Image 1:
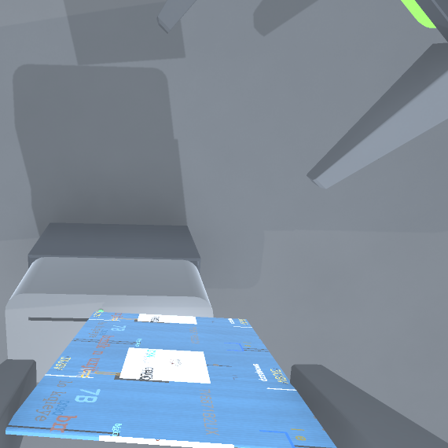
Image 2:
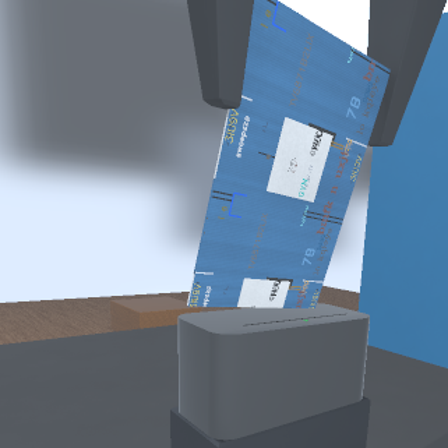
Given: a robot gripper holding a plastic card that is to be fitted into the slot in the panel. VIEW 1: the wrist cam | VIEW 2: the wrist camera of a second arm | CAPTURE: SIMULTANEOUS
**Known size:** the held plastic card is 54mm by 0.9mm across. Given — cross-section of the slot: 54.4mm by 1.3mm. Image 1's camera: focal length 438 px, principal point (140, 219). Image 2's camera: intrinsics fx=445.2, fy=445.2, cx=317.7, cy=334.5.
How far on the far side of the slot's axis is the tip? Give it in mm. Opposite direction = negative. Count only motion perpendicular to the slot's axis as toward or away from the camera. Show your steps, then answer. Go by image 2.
Image 2: tip at (258, 307), slot at (300, 319)
Image 1: tip at (169, 316), slot at (101, 320)
Let g be the gap along the axis, d the offset away from image 2's camera, and s the offset to the right in image 2
s ≈ -16.0 mm
In image 2 it looks 3.2 mm out along the axis: 0.98 g + 0.21 d + 0.01 s = 3.2
In image 1 it looks -4.6 mm out along the axis: 0.48 g + 0.76 d - 0.44 s = -4.6
Solving: g = 7.8 mm, d = -20.2 mm
Final answer: -20.2
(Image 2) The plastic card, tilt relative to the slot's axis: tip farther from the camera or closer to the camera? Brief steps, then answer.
If it were straight, the plastic card would be seen about 79° from end-on
It's seen about 71° from end-on
Its tail end leans 79 - 71 = 8° closer to the camera, so its tip points farther from the camera
Final answer: Farther
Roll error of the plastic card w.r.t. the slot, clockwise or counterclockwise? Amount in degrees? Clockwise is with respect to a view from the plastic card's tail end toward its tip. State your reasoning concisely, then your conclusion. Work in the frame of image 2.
Across its tip, its midline runs from (191, 306) to (311, 308)
Matched to the slot, that would run from (191, 306) to (311, 308)
So it's rolled about 0°
Final answer: 0°
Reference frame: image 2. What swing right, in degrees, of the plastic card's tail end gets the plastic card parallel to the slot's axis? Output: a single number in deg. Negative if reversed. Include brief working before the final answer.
Tip at (258, 307)
50 mm back along its center line: (297, 162)
If it were straight, that would be at (263, 157)
The difference has a component of 34.6 px right
At about 3.13 px/mm, that's 34.6 / 3.13 = 11.1 mm
Its tail end leans asin(11.1 / 50) = 13° that way, so its tip points left
Final answer: -13
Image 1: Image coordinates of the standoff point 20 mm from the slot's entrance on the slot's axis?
(96, 349)
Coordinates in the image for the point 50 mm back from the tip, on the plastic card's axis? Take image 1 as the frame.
(168, 365)
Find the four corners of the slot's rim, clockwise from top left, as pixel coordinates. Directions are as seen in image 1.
(31, 317), (170, 319), (170, 323), (31, 320)
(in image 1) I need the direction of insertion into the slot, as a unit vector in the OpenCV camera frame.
[-0.01, -0.27, 0.96]
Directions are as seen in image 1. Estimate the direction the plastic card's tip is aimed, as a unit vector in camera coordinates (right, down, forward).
[0.07, -0.02, 1.00]
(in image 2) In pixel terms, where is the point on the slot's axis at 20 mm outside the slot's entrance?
(303, 269)
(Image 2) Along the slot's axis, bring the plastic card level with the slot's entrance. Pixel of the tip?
(257, 328)
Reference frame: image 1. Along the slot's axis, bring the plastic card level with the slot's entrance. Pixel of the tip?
(167, 306)
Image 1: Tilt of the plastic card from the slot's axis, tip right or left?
Right
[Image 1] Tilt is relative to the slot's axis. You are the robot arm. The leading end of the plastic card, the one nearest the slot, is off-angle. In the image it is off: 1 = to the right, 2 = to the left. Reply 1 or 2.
1
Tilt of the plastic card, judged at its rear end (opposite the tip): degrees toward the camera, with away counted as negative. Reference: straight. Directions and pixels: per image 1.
14°
